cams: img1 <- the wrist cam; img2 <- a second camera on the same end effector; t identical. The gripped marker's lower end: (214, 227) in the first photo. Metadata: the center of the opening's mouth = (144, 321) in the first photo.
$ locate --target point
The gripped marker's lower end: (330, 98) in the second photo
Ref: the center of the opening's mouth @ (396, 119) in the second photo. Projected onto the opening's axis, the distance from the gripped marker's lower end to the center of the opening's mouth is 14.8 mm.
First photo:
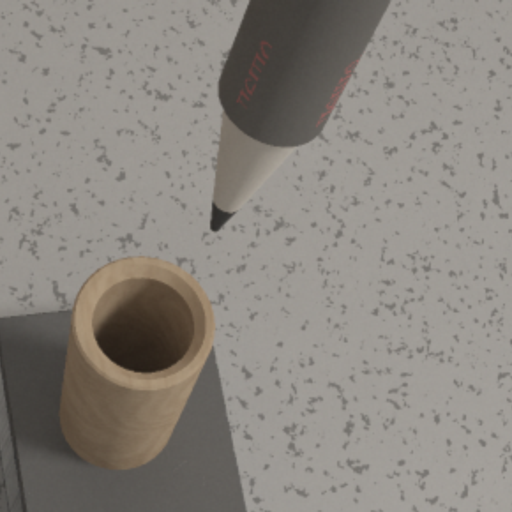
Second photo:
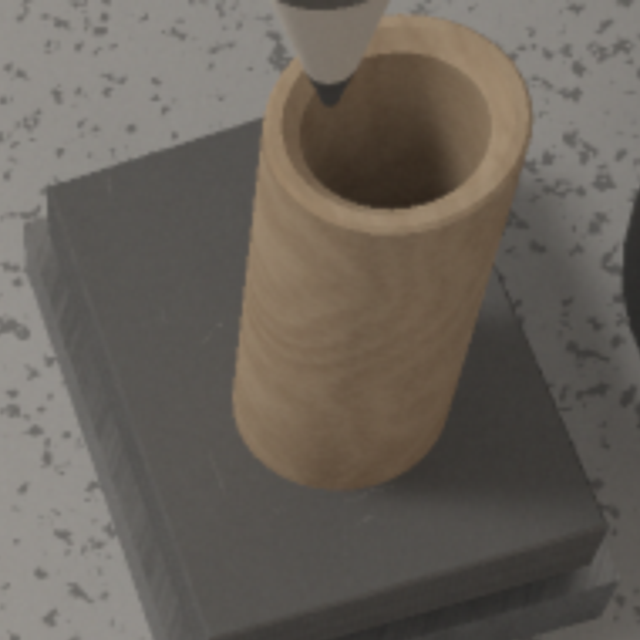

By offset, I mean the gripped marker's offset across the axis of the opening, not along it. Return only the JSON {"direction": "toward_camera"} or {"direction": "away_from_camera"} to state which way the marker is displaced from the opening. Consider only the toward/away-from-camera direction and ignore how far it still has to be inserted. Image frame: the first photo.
{"direction": "away_from_camera"}
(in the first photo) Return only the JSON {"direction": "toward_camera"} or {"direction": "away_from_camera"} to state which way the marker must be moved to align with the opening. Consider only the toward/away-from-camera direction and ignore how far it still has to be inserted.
{"direction": "toward_camera"}
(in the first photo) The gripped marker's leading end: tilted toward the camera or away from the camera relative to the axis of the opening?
Toward
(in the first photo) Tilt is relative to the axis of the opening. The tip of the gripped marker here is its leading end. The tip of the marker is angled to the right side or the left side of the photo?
It is angled to the left side.
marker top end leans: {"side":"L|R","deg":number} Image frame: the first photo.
{"side":"R","deg":3}
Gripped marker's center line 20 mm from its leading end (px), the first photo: (260, 127)
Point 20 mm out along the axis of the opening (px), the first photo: (162, 260)
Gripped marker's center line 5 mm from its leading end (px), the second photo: (331, 65)
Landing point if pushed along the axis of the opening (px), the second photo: (312, 217)
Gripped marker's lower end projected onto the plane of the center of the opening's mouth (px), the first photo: (197, 275)
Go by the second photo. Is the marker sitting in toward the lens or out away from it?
in
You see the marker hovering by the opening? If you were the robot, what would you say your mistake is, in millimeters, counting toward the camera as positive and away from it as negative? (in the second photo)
+8.8 mm
